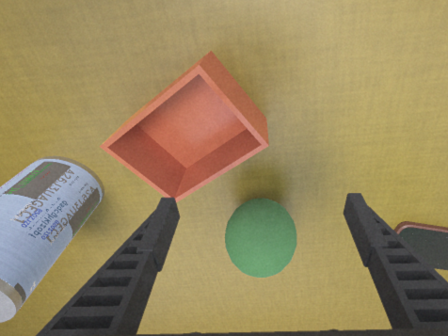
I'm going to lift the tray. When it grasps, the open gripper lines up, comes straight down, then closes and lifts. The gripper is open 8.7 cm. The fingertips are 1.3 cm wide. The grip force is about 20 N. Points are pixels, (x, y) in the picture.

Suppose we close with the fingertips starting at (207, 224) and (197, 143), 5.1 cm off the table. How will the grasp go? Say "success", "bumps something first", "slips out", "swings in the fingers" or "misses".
misses
